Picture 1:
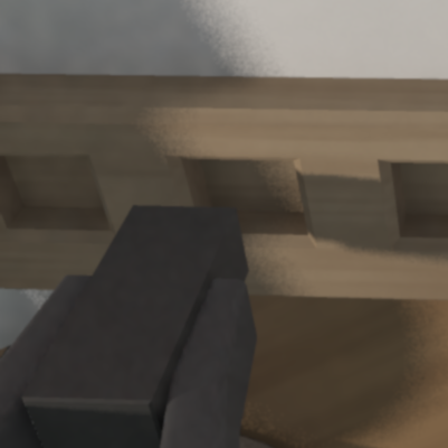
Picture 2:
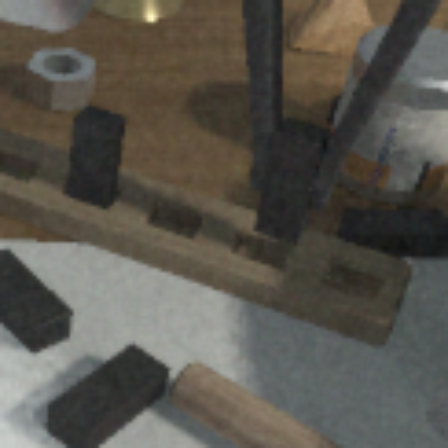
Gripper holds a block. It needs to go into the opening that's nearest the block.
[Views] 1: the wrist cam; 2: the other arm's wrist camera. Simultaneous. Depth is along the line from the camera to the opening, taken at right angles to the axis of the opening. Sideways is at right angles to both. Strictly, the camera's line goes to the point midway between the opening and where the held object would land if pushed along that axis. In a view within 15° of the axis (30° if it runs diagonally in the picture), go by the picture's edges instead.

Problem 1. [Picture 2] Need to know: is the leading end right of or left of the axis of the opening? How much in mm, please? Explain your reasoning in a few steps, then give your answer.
Leading end at (280, 229), opening at (262, 247)
Gap along the axis ≈ 9.8 mm
Pushed straight in, it lands at (273, 253)
Its miss has a component of 11.9 px right
Scale that way ≈ 3.12 px/mm
Offset = 11.9 / 3.12 = 3.8 mm
Answer: right, 3.8 mm
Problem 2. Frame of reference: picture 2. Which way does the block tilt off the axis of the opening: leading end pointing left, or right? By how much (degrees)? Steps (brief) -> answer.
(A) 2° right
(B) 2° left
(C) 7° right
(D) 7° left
Leading end at (280, 229)
30 mm back along its center line: (299, 148)
If it were straight, that would be at (303, 148)
The difference has a component of 3.7 px left
At about 3.43 px/mm, that's 3.7 / 3.43 = 1.1 mm
Its tail end leans asin(1.1 / 30) = 2° that way, so its leading end points right
Answer: A
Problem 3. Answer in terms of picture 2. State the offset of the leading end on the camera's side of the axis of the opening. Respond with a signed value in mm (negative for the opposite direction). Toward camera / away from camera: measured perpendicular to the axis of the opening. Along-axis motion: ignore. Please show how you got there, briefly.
Picture 2: leading end at (280, 229), opening at (262, 247)
Picture 1: leading end at (192, 237), opening at (243, 203)
Let g be the gap along the axis, d the offset away from picture 2's camera, and s the offset to the right in picture 2
s ≈ 3.8 mm
In picture 2 it looks 6.8 mm out along the axis: 0.81 g + 0.59 d = 6.8
In picture 1 it looks -4.1 mm across the axis (right is positive): 0.63 d - 0.78 s = -4.1
Solving: g = 9.7 mm, d = -1.8 mm
Answer: 1.8
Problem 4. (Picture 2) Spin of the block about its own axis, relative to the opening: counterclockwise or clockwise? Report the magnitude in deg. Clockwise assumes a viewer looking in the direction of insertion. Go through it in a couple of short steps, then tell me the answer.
Across its leading end, its midline runs from (259, 222) to (301, 236)
Matched to the opening, that would run from (258, 223) to (301, 236)
So it's rolled about 2° clockwise
Answer: clockwise, 2°
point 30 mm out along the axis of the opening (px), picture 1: (173, 346)
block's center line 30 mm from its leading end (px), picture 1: (116, 396)
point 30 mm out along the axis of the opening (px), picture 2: (283, 170)
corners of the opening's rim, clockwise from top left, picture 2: (245, 228), (293, 244), (281, 267), (231, 250)
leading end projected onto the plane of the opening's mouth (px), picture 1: (214, 196)
